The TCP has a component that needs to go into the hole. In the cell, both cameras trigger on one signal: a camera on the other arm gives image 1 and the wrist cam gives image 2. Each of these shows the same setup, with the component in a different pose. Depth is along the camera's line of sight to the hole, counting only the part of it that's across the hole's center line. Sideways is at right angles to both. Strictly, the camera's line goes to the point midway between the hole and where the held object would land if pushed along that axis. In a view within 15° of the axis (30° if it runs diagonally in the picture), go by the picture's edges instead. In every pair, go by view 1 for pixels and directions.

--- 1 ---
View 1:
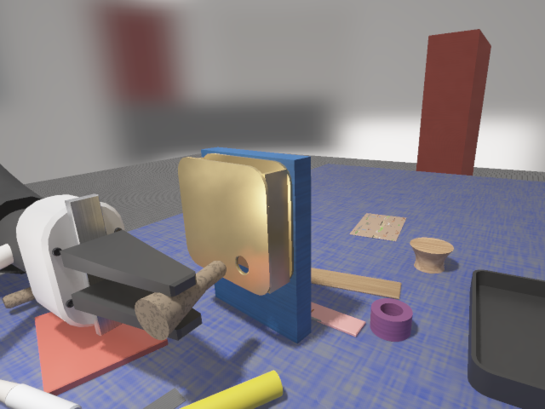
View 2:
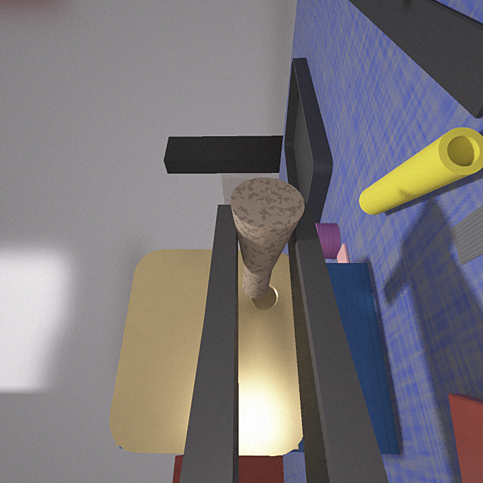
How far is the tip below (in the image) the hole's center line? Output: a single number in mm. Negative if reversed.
-4

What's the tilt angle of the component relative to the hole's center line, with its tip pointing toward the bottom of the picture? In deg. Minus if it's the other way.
-10
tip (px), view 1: (220, 267)
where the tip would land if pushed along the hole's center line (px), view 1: (239, 258)
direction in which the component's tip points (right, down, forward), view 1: [0.48, -0.33, 0.81]

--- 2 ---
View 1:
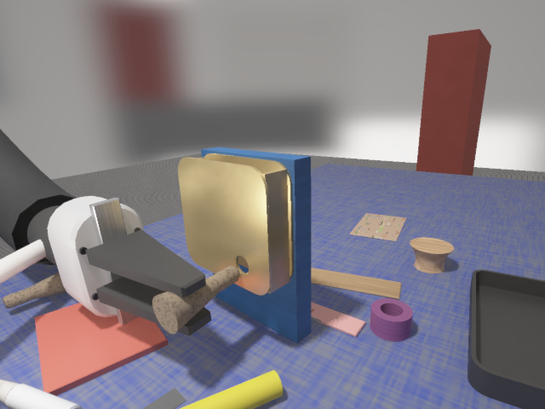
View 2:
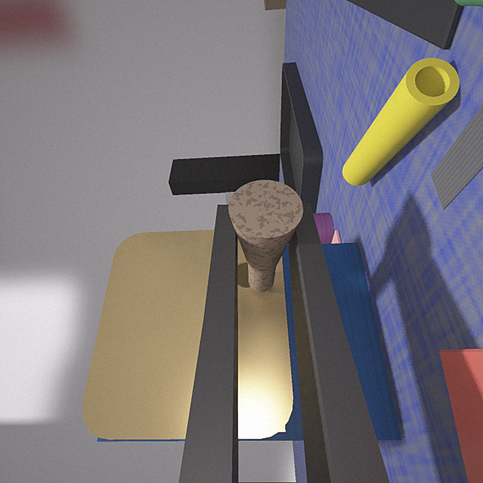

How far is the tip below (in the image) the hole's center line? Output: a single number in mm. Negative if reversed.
2

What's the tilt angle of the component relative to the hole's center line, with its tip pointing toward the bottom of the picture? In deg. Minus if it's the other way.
-4
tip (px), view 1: (235, 272)
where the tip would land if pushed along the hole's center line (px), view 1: (237, 271)
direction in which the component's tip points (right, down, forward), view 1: [0.62, -0.29, 0.73]

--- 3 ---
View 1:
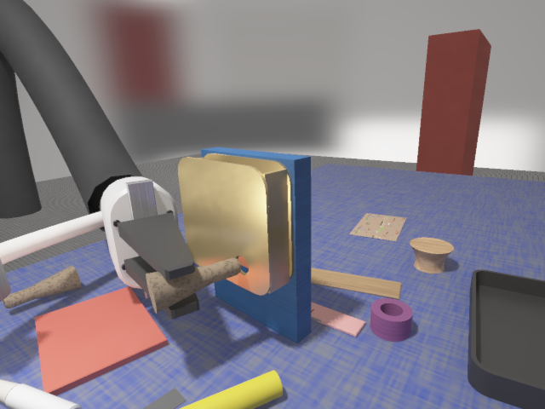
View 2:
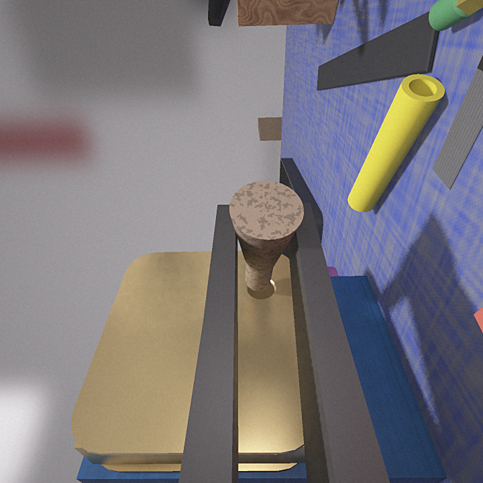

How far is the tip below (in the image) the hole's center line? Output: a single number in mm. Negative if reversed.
-1

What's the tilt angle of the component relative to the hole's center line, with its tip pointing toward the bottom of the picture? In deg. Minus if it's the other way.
7
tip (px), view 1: (238, 265)
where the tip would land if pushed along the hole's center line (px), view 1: (242, 263)
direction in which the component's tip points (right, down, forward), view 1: [0.85, -0.21, 0.48]

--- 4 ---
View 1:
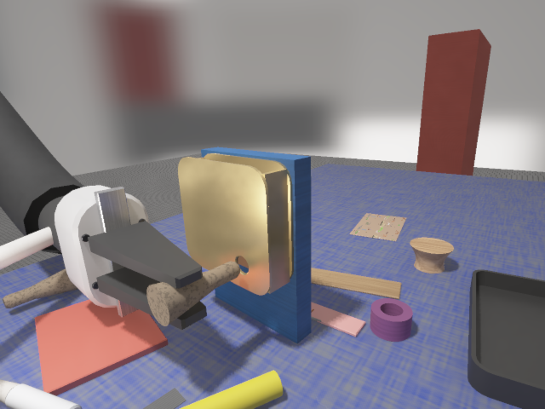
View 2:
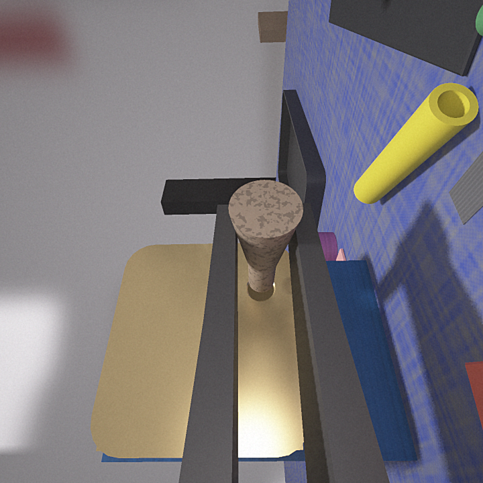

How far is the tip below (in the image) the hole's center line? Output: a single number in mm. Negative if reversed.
0

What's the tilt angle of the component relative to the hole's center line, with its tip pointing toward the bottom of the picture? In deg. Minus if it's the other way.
0
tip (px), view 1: (235, 268)
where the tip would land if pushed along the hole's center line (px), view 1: (241, 265)
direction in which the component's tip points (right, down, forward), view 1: [0.67, -0.24, 0.70]

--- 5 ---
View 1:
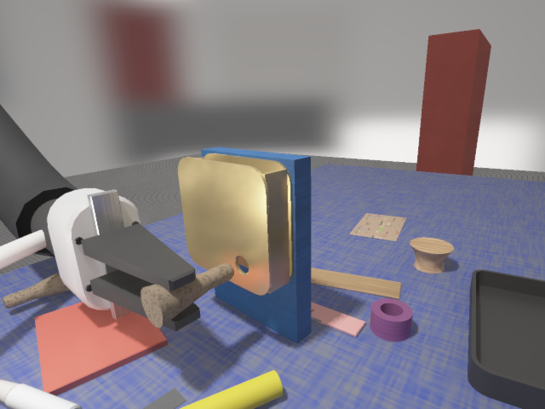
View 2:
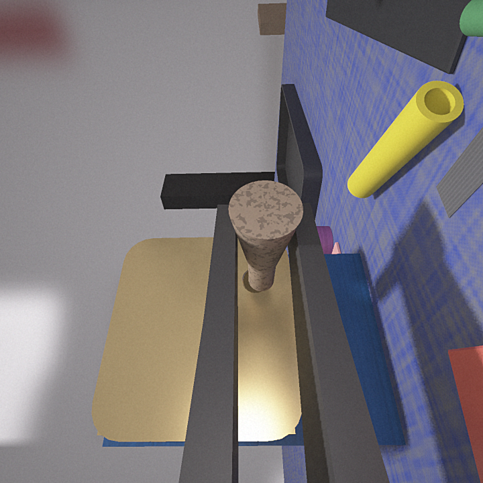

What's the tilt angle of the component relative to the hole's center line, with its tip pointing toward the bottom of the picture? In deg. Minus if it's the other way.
0
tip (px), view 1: (229, 270)
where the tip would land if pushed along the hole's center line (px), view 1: (237, 266)
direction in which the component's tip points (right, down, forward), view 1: [0.67, -0.24, 0.70]

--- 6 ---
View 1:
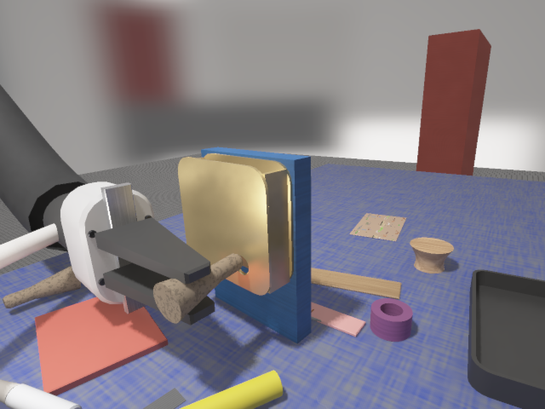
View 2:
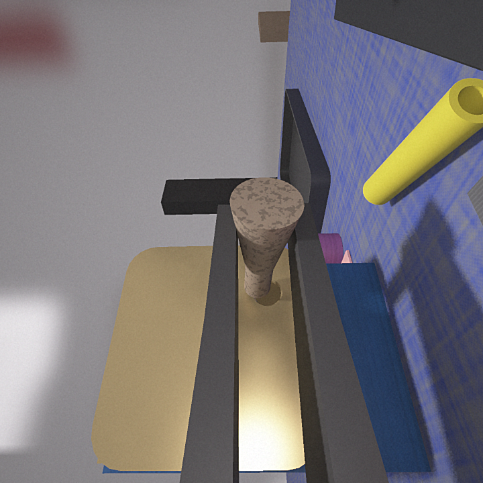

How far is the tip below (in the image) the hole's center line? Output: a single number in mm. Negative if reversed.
-4

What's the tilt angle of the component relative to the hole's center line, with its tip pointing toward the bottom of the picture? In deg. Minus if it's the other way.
-5
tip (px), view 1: (237, 260)
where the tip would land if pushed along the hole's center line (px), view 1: (241, 258)
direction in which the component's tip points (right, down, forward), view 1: [0.59, -0.30, 0.75]
